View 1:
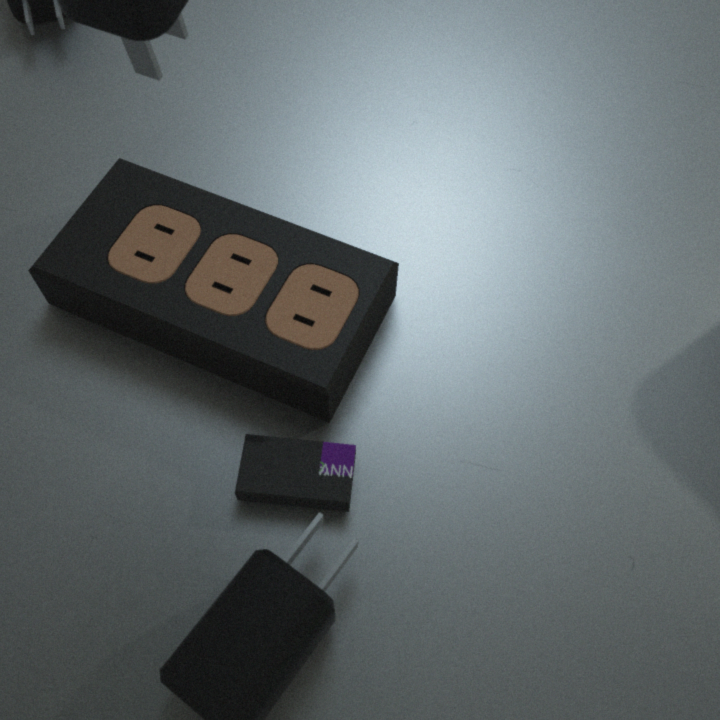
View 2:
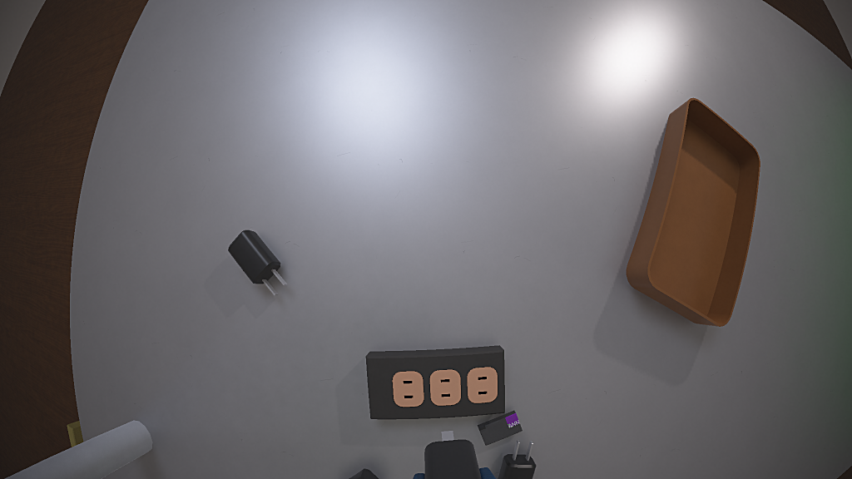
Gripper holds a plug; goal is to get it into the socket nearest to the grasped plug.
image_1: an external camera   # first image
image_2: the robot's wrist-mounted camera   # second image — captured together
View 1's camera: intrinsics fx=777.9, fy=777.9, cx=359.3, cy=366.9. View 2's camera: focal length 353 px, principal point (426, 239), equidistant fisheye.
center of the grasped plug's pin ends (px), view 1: (162, 54)
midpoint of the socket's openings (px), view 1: (231, 273)
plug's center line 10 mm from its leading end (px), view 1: (150, 21)
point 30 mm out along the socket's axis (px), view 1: (218, 215)
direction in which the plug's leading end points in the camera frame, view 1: [0.03, 0.36, 0.93]
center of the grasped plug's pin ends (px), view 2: (447, 440)
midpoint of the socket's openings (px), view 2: (445, 388)
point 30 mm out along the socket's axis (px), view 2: (447, 400)
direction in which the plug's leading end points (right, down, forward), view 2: [-0.01, -0.02, 1.00]
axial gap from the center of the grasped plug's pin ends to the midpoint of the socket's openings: 90 mm
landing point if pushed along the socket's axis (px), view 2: (442, 393)
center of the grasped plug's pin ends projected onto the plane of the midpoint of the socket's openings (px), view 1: (219, 280)
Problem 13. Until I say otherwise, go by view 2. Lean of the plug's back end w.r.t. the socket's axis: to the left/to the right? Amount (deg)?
0 deg
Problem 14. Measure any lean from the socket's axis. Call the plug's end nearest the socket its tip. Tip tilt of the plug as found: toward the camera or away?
As found, the tip is tilted 8° toward the camera.
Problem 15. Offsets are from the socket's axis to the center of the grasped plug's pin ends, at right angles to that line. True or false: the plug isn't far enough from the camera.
False
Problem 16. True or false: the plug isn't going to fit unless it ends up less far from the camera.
True
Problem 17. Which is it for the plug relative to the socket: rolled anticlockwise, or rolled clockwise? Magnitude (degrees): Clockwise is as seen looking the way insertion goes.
2 deg anticlockwise
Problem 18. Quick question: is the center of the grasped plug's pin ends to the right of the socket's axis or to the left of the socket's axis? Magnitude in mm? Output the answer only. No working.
3 mm left
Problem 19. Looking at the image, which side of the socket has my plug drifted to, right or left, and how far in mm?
Left, 3 mm
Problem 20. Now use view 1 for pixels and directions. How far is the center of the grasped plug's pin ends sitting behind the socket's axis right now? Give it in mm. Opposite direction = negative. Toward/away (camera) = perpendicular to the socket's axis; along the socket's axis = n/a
-2
